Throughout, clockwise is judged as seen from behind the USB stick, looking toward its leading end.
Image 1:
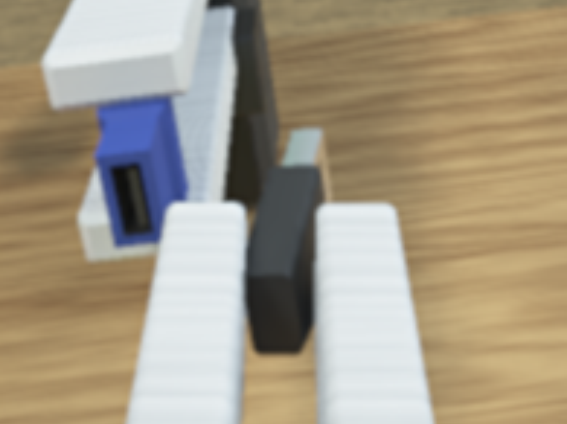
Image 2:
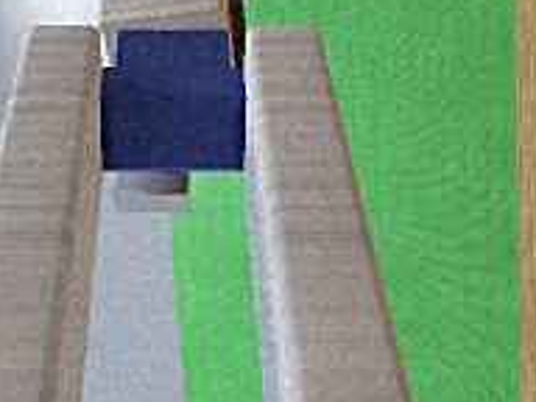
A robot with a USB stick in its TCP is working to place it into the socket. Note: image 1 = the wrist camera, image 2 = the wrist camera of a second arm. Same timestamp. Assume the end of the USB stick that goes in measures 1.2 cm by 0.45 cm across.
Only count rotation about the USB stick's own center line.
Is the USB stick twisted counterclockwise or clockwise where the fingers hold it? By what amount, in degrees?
8 degrees counterclockwise
